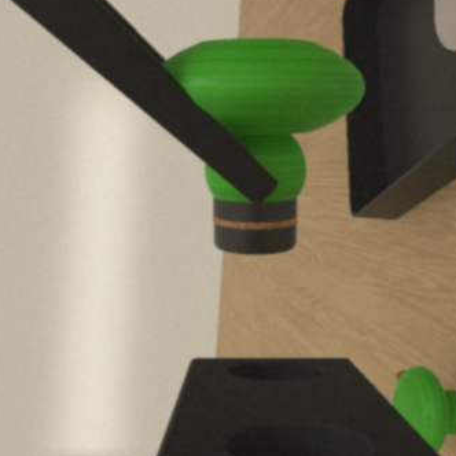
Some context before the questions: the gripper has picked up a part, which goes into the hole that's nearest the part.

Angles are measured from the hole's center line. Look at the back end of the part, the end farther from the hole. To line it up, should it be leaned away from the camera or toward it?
Away
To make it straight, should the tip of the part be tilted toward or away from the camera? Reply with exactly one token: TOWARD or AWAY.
TOWARD
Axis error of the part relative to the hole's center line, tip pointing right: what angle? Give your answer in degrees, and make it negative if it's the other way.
-1
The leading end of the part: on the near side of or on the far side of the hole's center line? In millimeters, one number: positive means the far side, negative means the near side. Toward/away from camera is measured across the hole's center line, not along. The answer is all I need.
-1.6
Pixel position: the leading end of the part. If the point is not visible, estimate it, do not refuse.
(254, 245)
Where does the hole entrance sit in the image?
(274, 370)
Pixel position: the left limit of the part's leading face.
(215, 245)
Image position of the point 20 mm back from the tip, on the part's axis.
(255, 157)
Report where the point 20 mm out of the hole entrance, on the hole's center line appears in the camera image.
(275, 284)
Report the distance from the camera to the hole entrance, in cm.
15.3 cm
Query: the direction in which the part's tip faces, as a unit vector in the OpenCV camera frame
[0.00, 0.97, 0.23]
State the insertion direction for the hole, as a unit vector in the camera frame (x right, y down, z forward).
[0.00, 1.00, 0.03]
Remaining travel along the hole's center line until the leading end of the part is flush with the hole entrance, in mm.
28.9 mm
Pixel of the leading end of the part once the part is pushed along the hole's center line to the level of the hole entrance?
(254, 371)
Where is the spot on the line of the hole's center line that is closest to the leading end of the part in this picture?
(275, 245)
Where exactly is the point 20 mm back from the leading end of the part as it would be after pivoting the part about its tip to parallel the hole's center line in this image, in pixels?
(255, 157)
